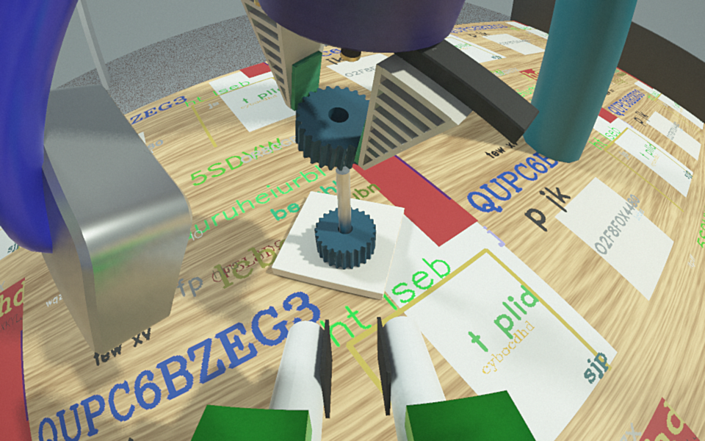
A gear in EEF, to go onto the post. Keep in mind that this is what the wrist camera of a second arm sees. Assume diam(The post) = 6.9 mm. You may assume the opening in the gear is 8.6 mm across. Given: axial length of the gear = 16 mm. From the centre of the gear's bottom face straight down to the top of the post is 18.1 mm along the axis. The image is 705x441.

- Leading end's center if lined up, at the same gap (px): (341, 138)
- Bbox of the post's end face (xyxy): [335, 165, 349, 174]
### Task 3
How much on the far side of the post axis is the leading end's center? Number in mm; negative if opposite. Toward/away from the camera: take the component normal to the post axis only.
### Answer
0.8
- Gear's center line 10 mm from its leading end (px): (337, 123)
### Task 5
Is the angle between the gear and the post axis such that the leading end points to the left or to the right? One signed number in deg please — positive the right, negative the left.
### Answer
-8
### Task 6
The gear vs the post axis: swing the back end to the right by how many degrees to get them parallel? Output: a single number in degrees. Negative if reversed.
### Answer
-8
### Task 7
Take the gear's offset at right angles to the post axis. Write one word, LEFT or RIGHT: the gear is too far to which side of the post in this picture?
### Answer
LEFT
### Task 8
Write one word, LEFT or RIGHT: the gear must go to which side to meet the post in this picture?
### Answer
RIGHT
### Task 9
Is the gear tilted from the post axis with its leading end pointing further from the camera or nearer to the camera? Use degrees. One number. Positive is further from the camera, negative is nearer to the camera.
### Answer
19
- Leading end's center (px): (334, 137)
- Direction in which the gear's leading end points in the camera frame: [-0.15, 0.41, 0.90]
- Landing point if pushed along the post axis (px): (336, 169)
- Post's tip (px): (342, 170)
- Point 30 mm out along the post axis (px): (340, 115)
